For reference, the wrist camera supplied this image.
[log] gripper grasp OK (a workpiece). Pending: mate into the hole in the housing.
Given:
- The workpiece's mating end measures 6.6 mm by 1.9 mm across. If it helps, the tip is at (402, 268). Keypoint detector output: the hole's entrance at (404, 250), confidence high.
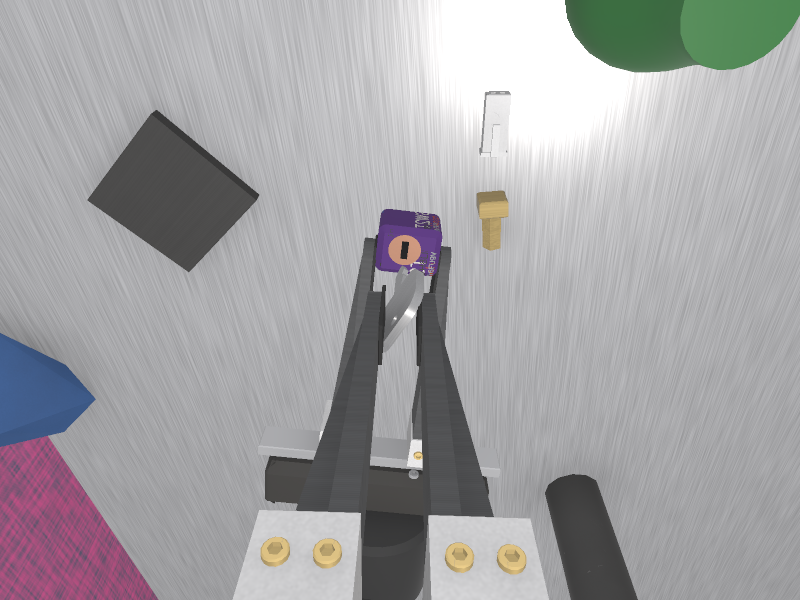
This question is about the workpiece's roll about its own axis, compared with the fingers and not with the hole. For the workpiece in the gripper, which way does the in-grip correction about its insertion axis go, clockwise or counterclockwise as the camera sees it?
counterclockwise
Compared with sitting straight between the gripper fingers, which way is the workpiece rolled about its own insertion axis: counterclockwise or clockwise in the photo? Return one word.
clockwise
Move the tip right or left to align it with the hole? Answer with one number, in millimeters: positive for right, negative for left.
0
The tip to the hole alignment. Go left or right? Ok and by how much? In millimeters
0 mm
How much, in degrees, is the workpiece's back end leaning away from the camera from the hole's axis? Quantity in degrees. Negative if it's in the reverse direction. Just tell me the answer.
-0.1
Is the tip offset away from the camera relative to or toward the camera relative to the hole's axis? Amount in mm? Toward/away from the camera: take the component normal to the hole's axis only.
Away, 4 mm
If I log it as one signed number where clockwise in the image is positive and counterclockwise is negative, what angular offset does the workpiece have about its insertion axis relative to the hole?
25.0°
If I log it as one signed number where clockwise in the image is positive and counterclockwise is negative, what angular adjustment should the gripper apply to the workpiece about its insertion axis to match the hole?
-25.0°
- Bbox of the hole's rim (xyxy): [400, 241, 409, 259]
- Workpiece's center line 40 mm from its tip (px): (398, 324)
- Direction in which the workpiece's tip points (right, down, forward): [0.04, -0.48, 0.87]
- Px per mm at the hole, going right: 2.6
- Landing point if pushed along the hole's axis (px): (403, 259)
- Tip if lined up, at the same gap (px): (404, 259)
